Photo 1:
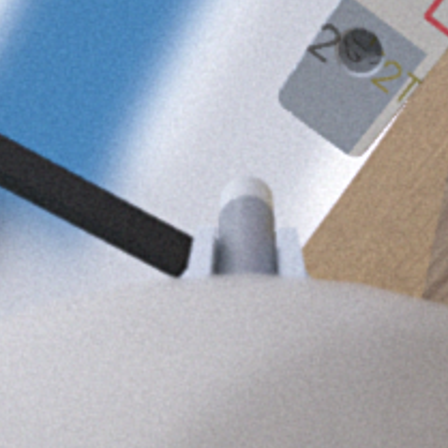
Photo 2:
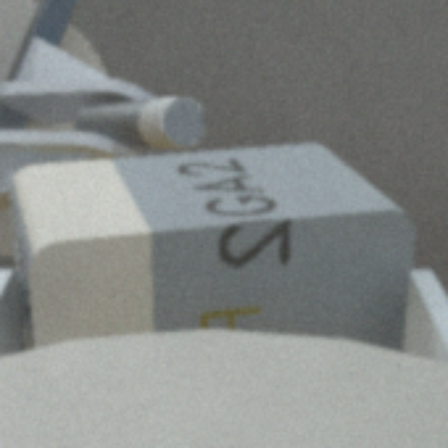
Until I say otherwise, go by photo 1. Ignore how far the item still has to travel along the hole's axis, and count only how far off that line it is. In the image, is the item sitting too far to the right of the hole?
No

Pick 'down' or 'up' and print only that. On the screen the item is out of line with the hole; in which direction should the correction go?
up

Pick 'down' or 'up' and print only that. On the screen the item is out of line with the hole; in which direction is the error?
down

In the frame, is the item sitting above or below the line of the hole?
Below

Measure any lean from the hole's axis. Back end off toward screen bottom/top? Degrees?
Toward screen top, 7.5°

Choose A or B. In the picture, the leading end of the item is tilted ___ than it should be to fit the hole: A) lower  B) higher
A

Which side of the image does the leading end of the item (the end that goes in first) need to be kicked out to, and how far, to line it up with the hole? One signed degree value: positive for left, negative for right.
-21.2°
